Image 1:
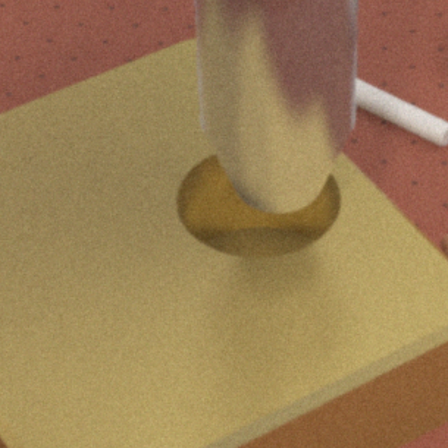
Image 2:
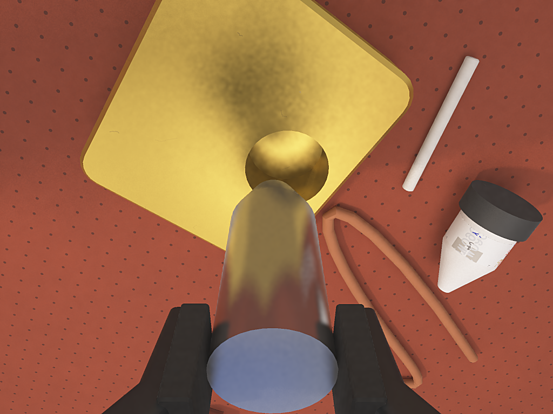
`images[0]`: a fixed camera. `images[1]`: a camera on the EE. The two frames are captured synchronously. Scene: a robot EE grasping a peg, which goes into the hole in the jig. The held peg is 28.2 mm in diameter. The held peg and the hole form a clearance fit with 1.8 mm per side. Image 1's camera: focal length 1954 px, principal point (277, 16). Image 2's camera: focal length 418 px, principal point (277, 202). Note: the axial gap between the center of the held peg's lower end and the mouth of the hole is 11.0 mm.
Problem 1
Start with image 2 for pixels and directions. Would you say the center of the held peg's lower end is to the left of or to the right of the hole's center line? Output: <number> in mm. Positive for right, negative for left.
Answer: -5.3
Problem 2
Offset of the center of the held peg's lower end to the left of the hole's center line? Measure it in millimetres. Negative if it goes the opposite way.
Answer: +5.3
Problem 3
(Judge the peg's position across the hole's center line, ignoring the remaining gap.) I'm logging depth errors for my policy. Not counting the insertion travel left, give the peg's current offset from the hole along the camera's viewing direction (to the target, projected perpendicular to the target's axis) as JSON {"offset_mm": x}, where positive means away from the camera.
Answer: {"offset_mm": 6.2}
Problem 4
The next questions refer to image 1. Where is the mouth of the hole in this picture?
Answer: (258, 199)
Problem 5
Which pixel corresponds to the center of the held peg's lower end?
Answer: (278, 182)
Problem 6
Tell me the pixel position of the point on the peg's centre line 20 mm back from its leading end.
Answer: (277, 101)
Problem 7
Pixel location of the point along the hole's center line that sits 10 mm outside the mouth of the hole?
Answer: (257, 160)
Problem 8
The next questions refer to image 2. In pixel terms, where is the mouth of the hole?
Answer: (286, 170)
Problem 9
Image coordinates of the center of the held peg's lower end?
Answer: (273, 199)
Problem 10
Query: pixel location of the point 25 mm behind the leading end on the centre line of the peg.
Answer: (273, 239)
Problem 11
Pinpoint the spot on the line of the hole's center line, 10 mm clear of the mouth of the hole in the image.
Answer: (287, 182)
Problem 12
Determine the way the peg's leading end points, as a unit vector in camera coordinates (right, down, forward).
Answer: [-0.01, -0.52, 0.86]
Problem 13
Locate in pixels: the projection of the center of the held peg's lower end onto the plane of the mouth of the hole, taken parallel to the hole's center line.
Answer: (273, 184)
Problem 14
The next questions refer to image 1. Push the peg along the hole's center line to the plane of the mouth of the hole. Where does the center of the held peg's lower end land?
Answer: (278, 225)
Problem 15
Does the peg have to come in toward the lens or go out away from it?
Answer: out
